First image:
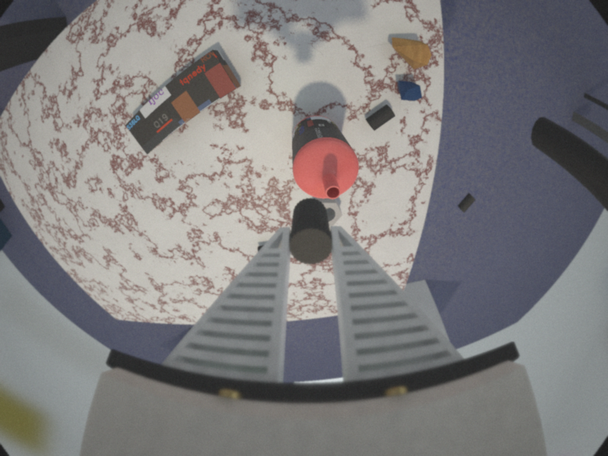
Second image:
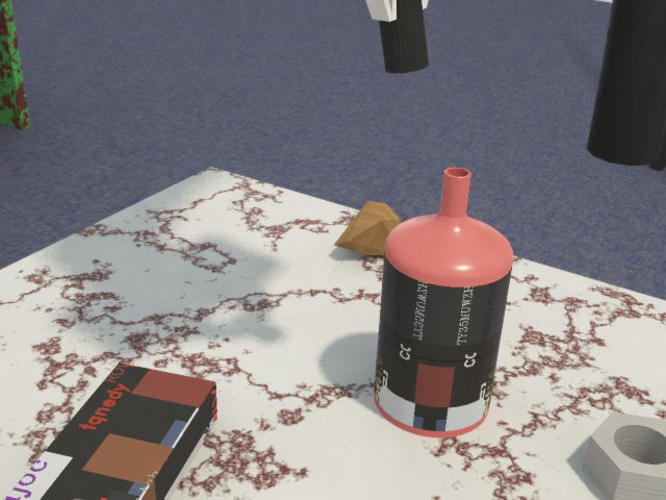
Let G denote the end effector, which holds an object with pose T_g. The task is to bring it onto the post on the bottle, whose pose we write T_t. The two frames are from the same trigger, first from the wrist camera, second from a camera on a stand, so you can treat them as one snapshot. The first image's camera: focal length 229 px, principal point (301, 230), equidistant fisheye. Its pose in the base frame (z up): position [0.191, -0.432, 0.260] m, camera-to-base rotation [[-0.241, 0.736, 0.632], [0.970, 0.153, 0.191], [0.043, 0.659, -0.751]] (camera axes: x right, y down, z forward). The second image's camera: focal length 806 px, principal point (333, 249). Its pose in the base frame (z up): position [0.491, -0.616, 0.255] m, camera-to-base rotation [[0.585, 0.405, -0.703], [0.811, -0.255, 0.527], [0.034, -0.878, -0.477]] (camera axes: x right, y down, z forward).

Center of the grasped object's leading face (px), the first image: (309, 213)
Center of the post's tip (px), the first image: (333, 192)
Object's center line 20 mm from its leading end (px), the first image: (310, 233)
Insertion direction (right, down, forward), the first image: [-0.04, -0.66, 0.75]
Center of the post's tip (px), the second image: (457, 172)
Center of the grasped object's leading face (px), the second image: (407, 68)
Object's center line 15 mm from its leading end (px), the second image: (402, 29)
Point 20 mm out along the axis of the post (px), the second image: (462, 127)
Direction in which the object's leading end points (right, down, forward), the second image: [0.16, 0.90, 0.40]
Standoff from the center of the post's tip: 45.5 mm
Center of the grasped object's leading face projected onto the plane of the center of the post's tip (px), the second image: (398, 175)
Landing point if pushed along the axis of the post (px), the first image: (304, 172)

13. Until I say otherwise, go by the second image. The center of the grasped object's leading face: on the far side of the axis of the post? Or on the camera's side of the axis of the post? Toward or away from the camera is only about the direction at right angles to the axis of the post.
Camera's side

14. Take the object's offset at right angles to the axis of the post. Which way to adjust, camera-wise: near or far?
Far.

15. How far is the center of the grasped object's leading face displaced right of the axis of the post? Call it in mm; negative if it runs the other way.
-24.6

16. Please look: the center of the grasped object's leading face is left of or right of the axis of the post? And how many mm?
24.6 mm left

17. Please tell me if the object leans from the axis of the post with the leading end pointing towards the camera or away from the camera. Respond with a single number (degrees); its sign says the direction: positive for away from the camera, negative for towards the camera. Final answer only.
-3

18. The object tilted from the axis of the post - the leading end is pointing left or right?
Right

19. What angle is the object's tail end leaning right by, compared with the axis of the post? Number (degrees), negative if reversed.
-12

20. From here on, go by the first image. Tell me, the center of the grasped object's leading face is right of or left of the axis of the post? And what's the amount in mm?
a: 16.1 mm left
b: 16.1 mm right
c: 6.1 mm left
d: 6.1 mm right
a

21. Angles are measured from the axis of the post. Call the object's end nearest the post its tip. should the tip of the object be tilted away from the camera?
no

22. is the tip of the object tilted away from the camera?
yes
